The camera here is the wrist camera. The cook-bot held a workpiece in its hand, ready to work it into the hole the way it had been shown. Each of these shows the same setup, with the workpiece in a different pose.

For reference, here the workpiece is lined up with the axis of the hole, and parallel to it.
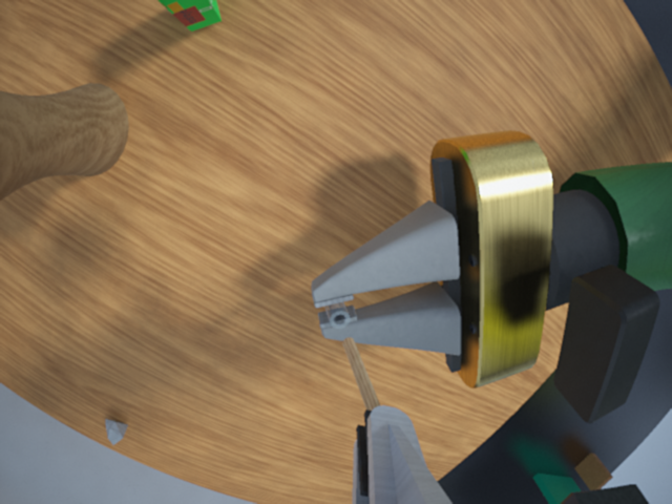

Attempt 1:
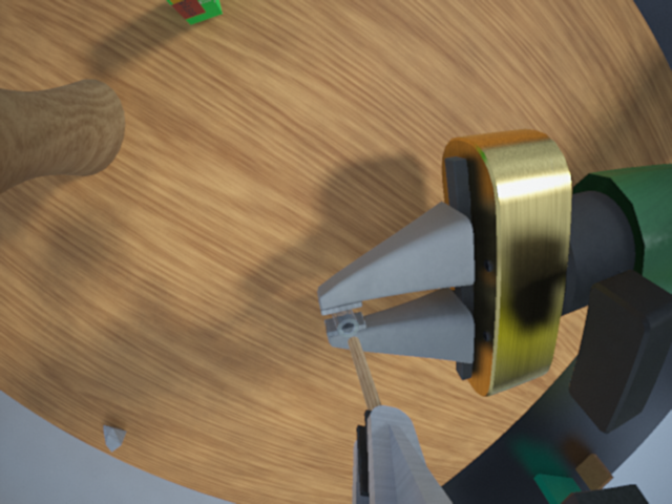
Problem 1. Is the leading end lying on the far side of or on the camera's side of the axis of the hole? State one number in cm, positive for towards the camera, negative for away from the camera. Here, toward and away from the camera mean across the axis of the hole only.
-0.16
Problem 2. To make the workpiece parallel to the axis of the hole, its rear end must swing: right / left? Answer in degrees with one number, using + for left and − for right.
-2
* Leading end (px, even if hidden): [353, 340]
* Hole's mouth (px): [348, 328]
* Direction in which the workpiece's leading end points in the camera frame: [-0.14, -0.36, 0.92]
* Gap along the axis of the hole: 0.67 cm

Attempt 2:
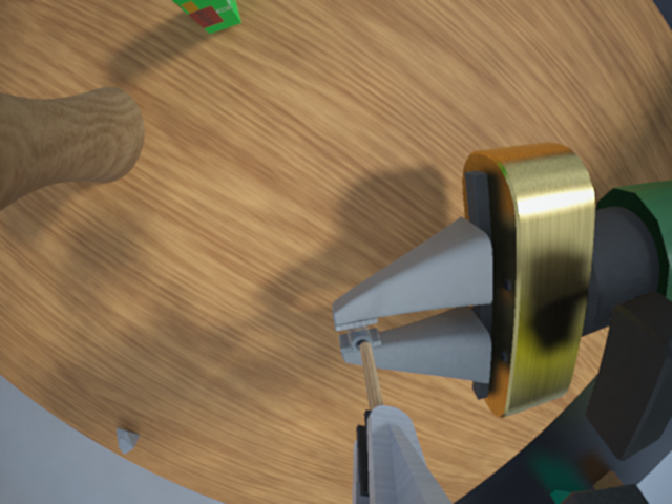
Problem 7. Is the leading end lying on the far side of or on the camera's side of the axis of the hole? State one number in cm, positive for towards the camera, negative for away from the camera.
-0.08
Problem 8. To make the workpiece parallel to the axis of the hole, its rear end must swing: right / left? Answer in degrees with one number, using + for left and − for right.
-4
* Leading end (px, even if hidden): [365, 346]
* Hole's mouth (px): [362, 345]
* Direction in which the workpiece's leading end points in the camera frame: [-0.02, -0.30, 0.95]
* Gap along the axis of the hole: 0.03 cm

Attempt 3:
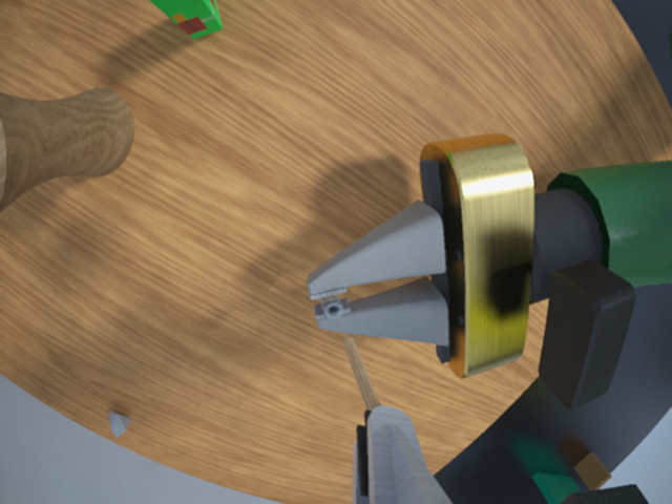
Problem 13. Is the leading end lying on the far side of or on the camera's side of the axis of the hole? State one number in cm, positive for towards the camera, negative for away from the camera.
0.18
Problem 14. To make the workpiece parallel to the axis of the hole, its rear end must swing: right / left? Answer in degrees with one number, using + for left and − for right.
0
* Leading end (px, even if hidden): [348, 341]
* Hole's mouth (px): [333, 311]
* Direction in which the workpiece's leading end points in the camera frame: [-0.19, -0.36, 0.92]
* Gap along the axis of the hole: 2.69 cm
